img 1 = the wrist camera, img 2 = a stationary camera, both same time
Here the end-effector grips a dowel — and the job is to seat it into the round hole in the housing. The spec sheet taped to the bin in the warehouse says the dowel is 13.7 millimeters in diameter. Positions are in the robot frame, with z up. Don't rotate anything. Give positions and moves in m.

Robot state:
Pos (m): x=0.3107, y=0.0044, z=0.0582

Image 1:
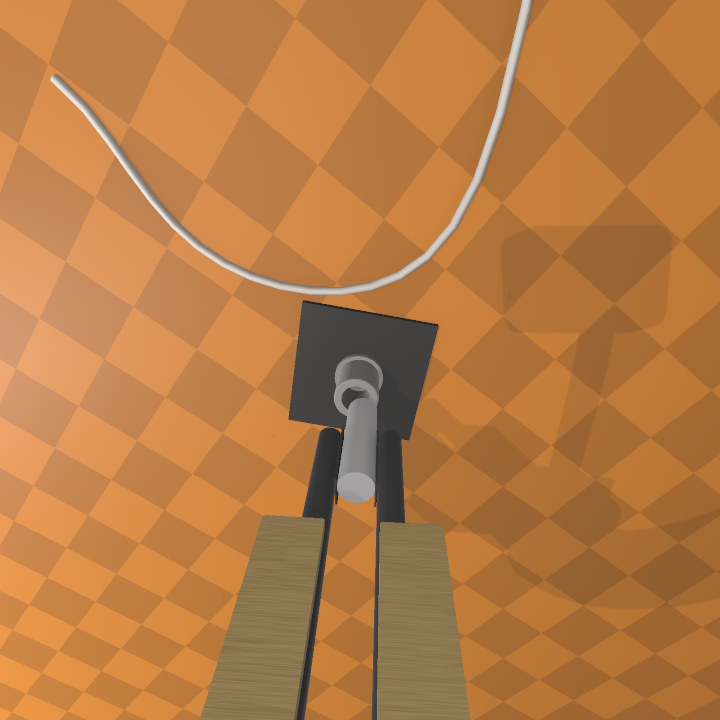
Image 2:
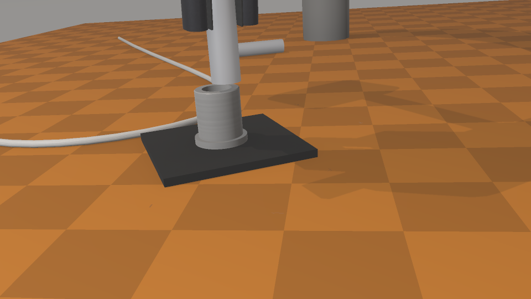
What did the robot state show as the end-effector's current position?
x=0.3107, y=0.0044, z=0.0582
